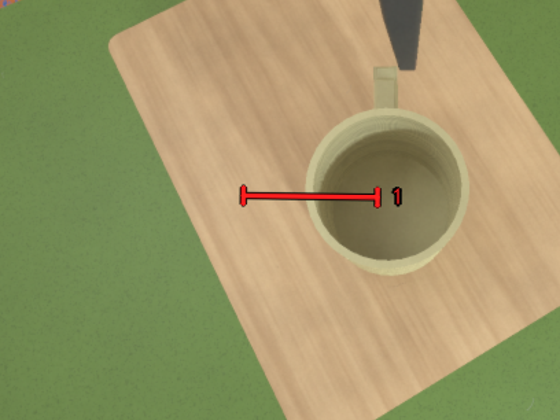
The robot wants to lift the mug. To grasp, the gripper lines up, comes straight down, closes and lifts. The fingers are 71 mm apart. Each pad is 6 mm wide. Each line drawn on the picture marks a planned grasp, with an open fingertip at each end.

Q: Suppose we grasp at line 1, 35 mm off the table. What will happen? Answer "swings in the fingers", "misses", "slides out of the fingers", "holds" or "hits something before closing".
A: holds
